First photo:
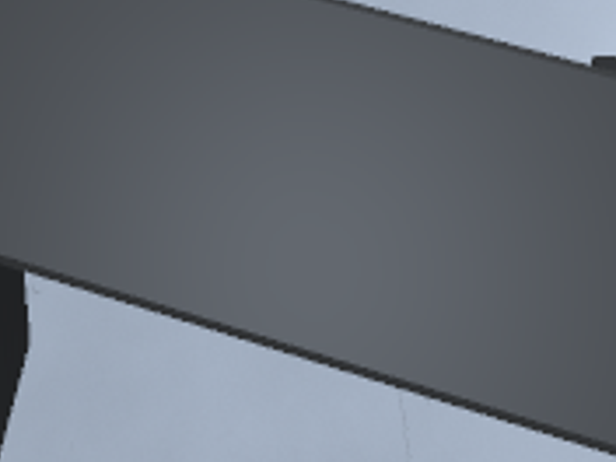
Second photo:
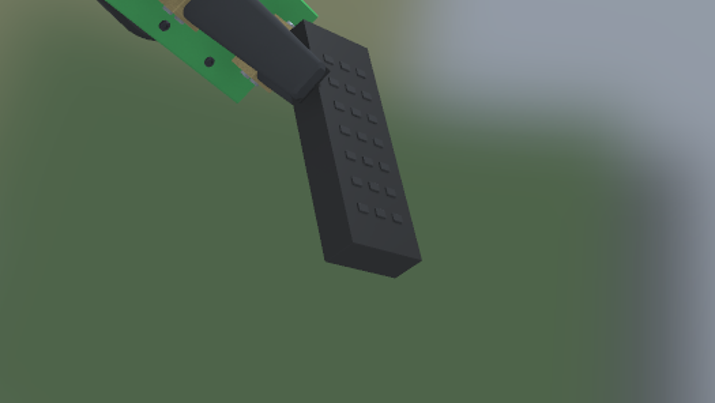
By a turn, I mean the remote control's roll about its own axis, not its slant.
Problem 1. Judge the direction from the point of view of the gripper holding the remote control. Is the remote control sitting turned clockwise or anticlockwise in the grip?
clockwise

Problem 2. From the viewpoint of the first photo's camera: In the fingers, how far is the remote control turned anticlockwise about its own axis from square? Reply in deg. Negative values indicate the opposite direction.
-18

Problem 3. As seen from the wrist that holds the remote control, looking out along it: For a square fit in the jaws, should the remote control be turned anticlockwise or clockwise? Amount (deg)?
18° anticlockwise

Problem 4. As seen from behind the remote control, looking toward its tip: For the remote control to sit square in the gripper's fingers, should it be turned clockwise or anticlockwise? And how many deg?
18° anticlockwise
